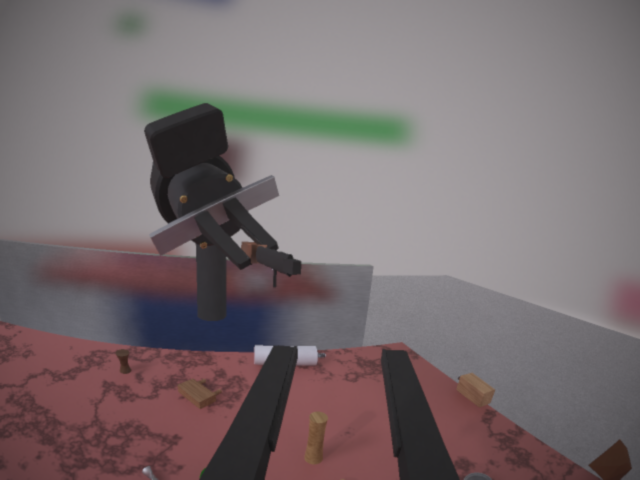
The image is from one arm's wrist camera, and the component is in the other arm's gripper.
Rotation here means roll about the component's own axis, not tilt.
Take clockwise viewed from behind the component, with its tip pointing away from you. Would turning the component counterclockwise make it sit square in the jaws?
No

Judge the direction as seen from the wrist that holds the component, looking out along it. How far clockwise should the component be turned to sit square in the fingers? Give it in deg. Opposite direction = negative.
29

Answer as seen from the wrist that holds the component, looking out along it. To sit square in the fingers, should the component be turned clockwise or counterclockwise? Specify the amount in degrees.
Clockwise, 29°

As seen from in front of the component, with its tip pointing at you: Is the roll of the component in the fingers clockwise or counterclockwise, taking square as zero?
Clockwise
